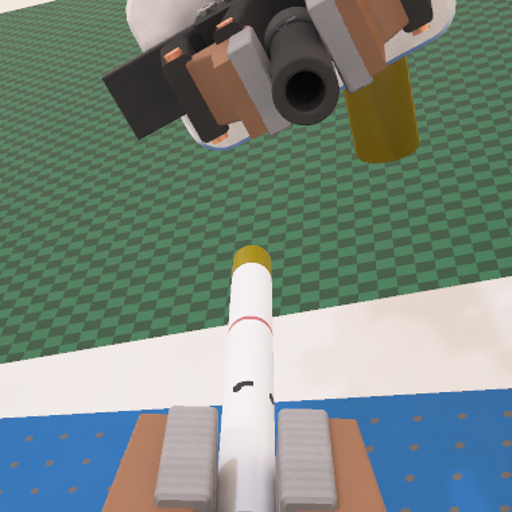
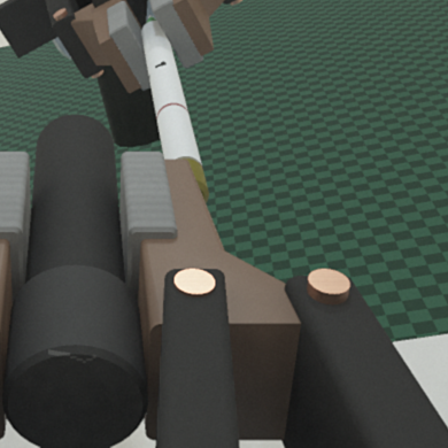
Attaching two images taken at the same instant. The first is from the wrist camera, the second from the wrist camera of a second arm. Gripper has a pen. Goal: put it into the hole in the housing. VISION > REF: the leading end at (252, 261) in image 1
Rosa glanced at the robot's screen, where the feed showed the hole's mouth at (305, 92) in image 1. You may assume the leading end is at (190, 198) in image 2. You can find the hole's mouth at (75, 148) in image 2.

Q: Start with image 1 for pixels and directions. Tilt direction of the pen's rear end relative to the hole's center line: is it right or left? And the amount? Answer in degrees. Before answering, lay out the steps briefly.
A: Leading end at (252, 261)
50 mm back along its center line: (249, 376)
If it were straight, that would be at (249, 376)
The difference has a component of 0.0 px left
At about 6.41 px/mm, that's 0.0 / 6.41 = 0.0 mm
Its rear end leans asin(0.0 / 50) = 0° that way
=> 0°
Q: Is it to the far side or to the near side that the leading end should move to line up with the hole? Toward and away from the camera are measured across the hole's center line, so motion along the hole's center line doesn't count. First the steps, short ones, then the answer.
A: Image 1: leading end at (252, 261), hole at (305, 92)
Image 2: leading end at (190, 198), hole at (75, 148)
Let g be the gap along the axis, d the offset away from image 1's camera, and s the offset to the right in image 1
s ≈ -12.2 mm
In image 1 it looks 29.9 mm out along the axis: 0.21 g + 0.97 d + 0.13 s = 29.9
In image 2 it looks -10.1 mm out along the axis: 0.48 g - 0.79 d - 0.37 s = -10.1
Solving: g = 16.9 mm, d = 28.8 mm
=> Near side
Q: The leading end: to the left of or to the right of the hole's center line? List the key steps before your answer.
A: Leading end at (252, 261), hole at (305, 92)
Gap along the axis ≈ 17.1 mm
Pushed straight in, it lands at (253, 232)
Its miss has a component of 59.2 px left
Scale that way ≈ 4.84 px/mm
Offset = 59.2 / 4.84 = 12.2 mm
=> Left
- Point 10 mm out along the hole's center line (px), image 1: (307, 103)
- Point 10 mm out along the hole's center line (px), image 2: (75, 122)
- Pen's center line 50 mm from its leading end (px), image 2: (167, 93)
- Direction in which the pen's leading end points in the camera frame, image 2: [0.00, 0.45, -0.89]
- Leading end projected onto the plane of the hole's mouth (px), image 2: (201, 247)
